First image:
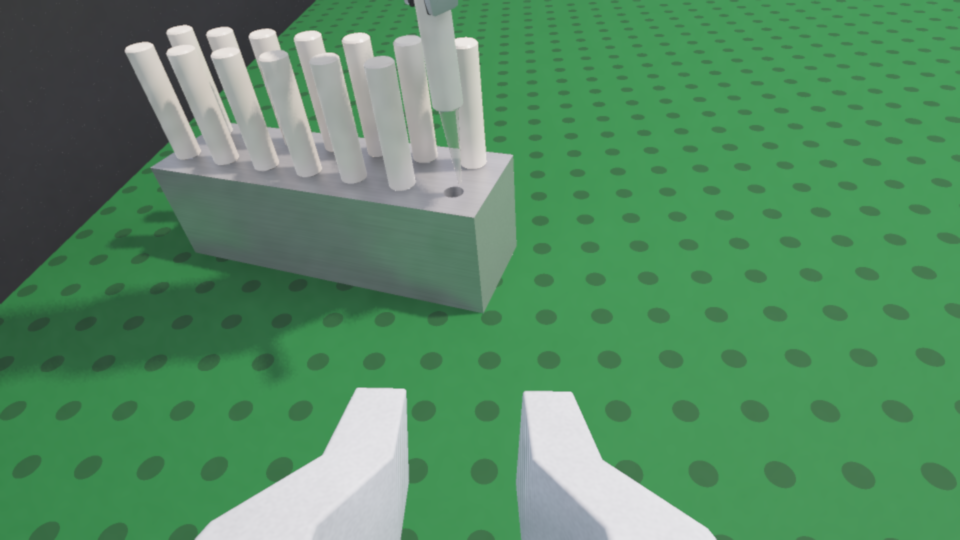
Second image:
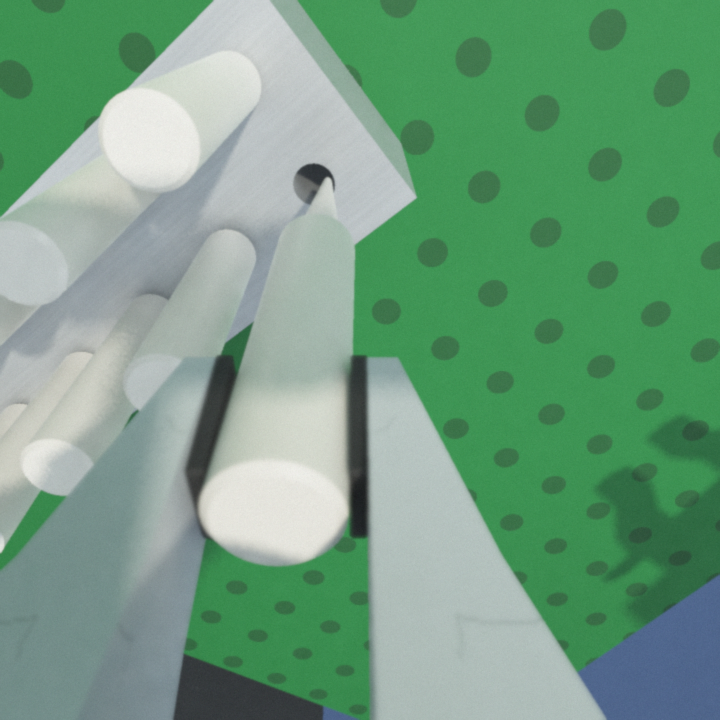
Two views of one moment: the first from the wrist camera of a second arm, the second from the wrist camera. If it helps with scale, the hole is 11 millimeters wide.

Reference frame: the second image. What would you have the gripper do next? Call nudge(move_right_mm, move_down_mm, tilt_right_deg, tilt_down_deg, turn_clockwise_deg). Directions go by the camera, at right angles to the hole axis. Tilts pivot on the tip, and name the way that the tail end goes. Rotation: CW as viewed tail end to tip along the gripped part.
nudge(-3.8, 2.5, 0, -2, 0)
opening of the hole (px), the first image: (453, 192)
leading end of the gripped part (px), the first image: (460, 183)
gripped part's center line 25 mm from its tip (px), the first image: (453, 140)
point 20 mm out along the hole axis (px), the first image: (449, 158)
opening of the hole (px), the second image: (314, 184)
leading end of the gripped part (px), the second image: (327, 181)
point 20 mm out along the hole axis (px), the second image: (308, 207)
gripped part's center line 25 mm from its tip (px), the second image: (321, 216)
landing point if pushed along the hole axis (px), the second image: (328, 175)
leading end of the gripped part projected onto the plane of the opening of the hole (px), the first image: (461, 193)
